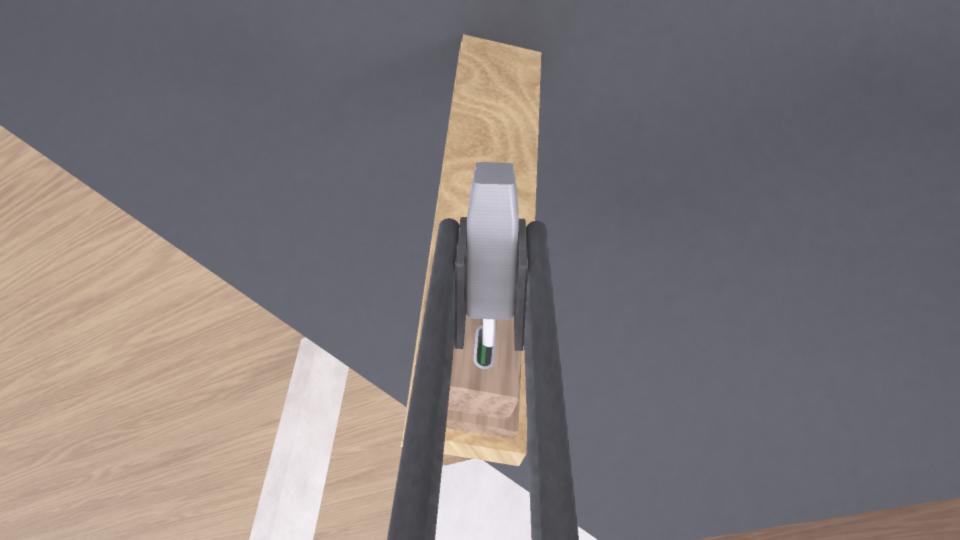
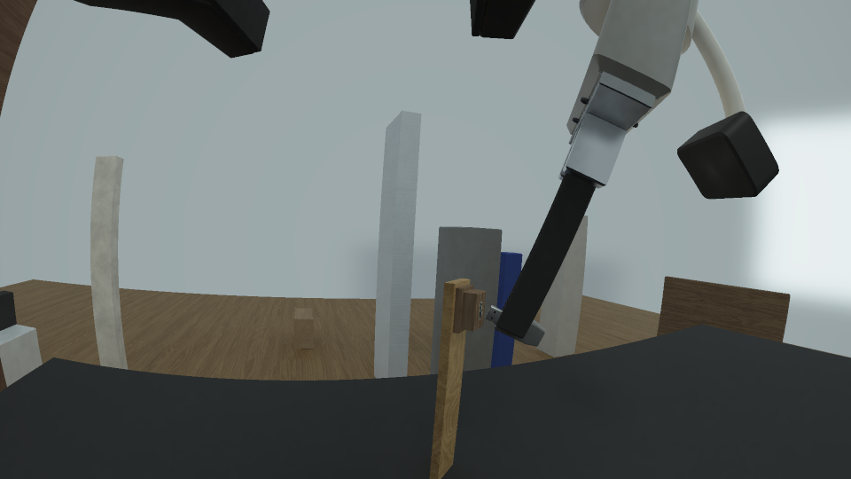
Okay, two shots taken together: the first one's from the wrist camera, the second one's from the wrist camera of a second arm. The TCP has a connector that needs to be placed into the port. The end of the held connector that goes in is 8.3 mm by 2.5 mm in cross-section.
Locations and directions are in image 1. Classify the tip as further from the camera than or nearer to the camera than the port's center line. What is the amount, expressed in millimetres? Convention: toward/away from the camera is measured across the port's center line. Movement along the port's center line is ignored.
Further, 0.1 mm
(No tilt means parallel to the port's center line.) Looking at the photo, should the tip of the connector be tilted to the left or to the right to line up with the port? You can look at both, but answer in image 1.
To the left.
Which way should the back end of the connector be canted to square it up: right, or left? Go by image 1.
It should be canted right.
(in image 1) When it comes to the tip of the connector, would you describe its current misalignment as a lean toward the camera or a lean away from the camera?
Toward
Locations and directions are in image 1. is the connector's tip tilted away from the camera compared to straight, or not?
no
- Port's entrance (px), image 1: [484, 346]
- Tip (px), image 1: [489, 334]
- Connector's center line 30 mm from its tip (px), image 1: [494, 183]
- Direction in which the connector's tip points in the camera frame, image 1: [-0.02, 0.87, 0.49]
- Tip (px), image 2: [488, 311]
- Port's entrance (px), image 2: [480, 310]
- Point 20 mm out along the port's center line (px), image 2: [517, 315]
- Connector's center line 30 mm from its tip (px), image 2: [538, 336]
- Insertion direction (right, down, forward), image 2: [-0.88, -0.07, 0.47]
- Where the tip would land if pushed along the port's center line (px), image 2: [480, 310]
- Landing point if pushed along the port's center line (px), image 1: [484, 346]
